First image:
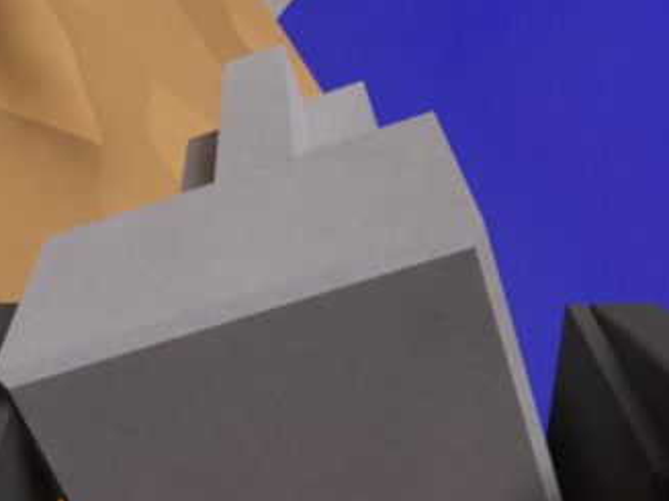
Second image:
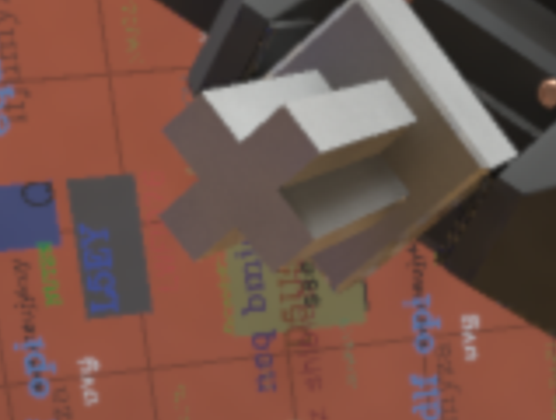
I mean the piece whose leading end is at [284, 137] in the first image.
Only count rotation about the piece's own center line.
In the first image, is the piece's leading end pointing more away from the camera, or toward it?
Away
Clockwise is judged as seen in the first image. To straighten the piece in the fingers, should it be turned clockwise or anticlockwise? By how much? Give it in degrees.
19° clockwise
